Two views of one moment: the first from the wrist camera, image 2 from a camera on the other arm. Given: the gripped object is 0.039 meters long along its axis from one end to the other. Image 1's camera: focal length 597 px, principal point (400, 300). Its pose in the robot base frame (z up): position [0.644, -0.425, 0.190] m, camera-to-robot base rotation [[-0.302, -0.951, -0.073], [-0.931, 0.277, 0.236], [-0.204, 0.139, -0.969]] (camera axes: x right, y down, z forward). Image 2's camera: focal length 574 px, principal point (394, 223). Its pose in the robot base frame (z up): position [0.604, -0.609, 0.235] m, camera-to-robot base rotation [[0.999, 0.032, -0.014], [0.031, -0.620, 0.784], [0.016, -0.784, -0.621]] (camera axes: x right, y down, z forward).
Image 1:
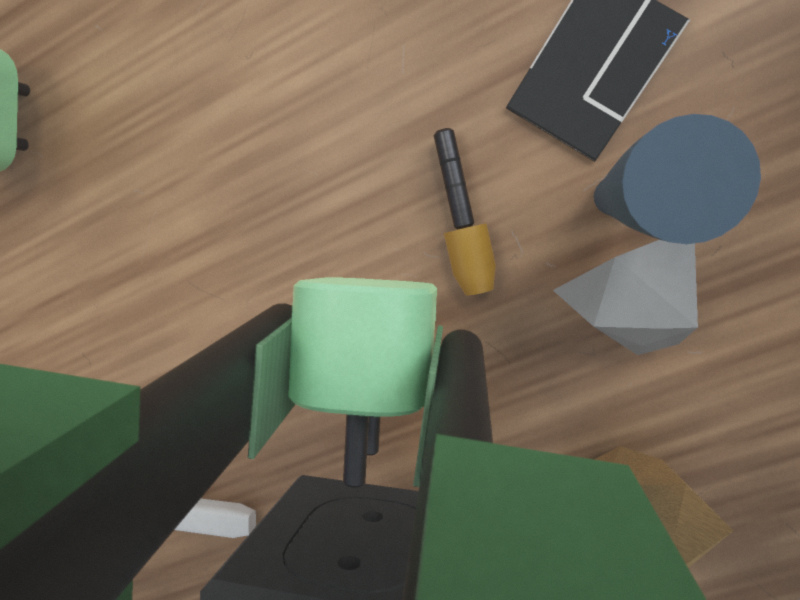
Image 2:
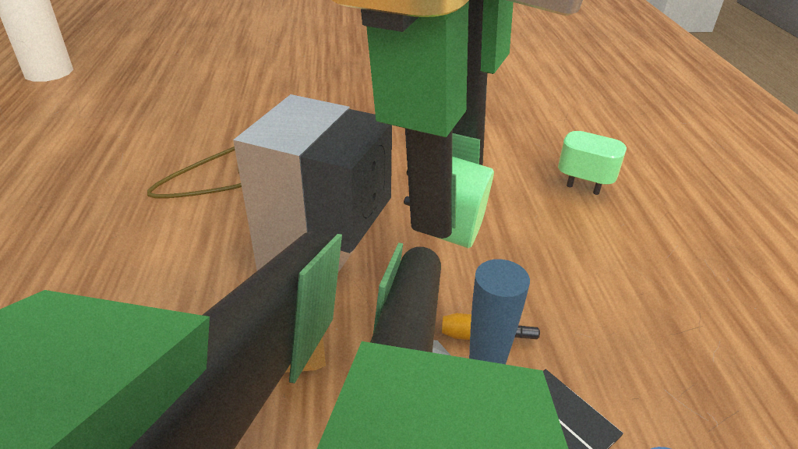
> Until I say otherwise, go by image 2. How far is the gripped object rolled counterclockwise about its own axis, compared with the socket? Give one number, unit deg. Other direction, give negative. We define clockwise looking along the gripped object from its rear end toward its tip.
5.9
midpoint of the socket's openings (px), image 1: (361, 538)
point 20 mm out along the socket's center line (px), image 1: (365, 450)
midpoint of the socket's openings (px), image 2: (373, 182)
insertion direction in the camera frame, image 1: [-0.04, 0.99, 0.15]
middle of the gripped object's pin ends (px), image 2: (406, 185)
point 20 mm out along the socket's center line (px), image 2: (411, 191)
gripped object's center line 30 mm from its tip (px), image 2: (464, 204)
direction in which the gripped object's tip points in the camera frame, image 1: [-0.06, 1.00, 0.07]
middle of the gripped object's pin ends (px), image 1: (361, 467)
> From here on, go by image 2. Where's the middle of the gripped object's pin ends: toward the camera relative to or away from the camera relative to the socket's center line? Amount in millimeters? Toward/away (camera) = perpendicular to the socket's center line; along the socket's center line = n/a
toward, 1.7 mm
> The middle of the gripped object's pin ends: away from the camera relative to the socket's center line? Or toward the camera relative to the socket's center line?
toward
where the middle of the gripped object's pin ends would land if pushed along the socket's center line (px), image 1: (359, 544)
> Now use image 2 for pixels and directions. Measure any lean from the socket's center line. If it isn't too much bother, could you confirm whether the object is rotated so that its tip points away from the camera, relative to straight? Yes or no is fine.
No
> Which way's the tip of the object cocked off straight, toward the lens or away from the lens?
Toward
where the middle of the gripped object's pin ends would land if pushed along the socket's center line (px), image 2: (373, 177)
